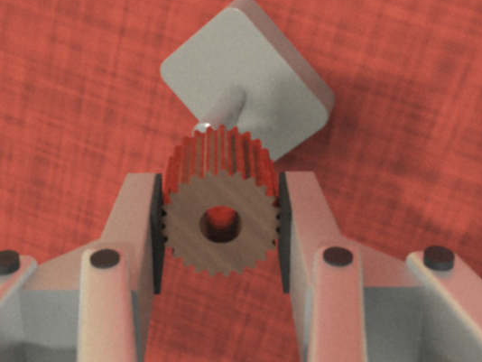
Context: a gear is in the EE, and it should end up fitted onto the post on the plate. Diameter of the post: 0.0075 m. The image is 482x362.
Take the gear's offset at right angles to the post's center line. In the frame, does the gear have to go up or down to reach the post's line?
It has to go down in the frame.

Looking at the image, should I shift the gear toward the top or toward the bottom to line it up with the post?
Shift it toward the bottom of the image.

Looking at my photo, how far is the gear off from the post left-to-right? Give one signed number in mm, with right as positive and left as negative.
+19 mm

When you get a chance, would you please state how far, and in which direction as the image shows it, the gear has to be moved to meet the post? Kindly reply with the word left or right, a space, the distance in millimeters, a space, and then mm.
left 19 mm

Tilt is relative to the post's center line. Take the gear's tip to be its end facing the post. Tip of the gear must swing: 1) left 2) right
2

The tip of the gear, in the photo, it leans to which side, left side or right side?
left
